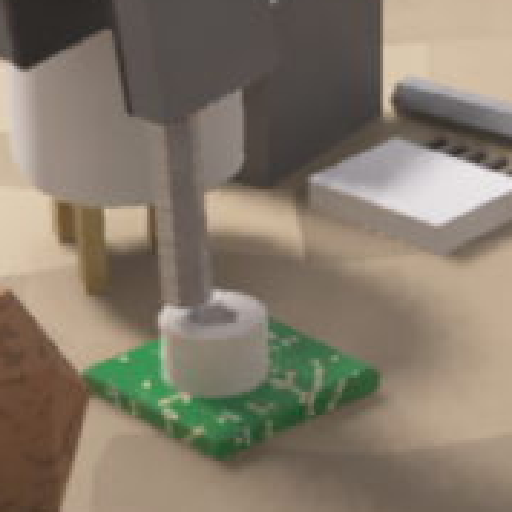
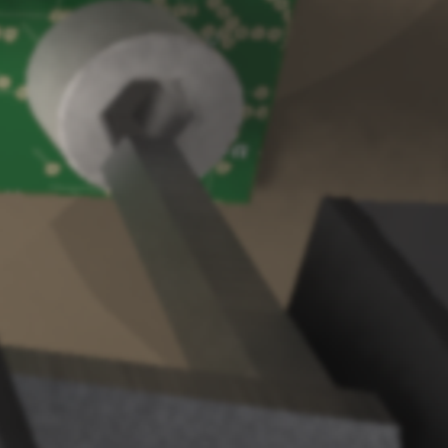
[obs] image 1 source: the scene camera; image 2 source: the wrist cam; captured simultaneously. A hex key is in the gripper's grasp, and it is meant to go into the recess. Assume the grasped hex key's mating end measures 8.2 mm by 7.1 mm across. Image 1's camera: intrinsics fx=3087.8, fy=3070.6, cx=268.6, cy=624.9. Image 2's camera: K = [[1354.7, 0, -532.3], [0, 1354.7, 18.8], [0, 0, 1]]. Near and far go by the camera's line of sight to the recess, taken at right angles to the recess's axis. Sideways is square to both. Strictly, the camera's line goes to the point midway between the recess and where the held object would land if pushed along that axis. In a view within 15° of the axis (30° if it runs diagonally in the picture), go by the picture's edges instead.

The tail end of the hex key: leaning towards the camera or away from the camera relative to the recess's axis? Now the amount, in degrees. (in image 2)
towards, 13 degrees
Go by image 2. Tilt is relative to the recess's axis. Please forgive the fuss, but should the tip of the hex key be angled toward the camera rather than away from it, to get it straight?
Yes
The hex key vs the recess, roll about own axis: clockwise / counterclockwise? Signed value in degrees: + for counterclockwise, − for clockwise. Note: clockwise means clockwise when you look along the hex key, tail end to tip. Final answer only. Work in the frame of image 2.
1
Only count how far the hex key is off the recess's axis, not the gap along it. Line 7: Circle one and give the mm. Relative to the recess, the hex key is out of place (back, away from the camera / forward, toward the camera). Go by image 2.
Back, away from the camera, 2.4 mm
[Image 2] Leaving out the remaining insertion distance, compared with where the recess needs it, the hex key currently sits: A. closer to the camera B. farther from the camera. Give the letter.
B
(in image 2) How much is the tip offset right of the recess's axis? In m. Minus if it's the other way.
-0.0037
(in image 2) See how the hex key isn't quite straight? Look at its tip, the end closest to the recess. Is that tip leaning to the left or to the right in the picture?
Right
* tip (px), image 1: (188, 303)
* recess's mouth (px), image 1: (213, 313)
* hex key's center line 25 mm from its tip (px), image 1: (175, 149)
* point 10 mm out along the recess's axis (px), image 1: (211, 257)
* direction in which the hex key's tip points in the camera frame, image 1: [0.07, 0.94, 0.33]
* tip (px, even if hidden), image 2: (144, 170)
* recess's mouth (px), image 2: (150, 118)
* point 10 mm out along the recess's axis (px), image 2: (192, 162)
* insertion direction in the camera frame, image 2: [0.09, -0.33, 0.94]
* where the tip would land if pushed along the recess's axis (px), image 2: (133, 157)
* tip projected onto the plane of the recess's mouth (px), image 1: (189, 319)
